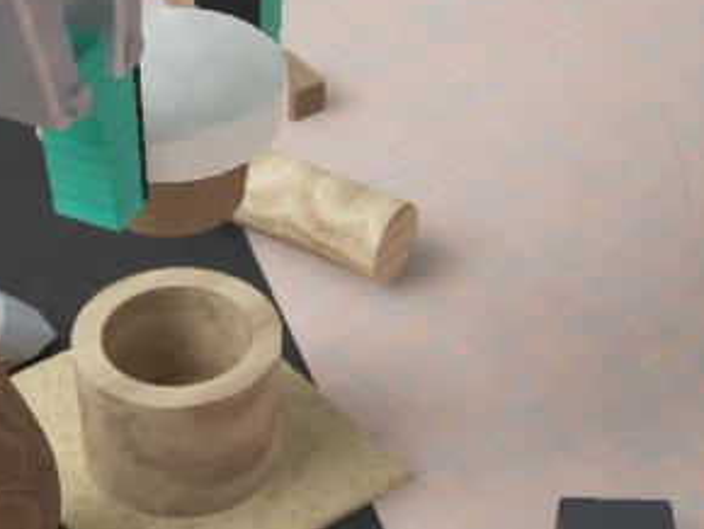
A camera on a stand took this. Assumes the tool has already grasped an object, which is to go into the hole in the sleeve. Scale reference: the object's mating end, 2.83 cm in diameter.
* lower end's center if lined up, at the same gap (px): (167, 177)
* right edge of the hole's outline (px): (252, 330)
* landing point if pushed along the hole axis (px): (181, 349)
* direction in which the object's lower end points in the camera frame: [0.05, 0.71, 0.70]
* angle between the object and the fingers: 0°
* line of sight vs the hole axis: 49°
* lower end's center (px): (172, 192)
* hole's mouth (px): (176, 334)

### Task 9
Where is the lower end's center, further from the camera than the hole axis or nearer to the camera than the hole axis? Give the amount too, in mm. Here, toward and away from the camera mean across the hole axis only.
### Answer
nearer, 4.5 mm

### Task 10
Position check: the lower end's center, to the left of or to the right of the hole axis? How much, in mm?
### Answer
right, 0.7 mm
